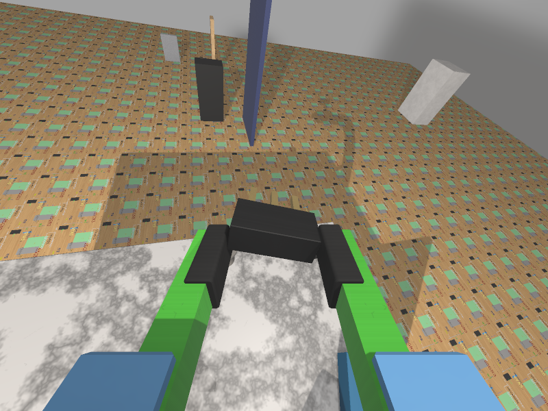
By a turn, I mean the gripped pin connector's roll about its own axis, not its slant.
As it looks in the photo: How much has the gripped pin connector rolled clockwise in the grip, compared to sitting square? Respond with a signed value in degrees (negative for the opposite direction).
+13
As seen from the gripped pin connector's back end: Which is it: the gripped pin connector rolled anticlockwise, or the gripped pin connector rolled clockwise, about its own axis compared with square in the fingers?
clockwise
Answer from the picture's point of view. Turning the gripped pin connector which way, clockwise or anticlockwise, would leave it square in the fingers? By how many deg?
13 deg anticlockwise
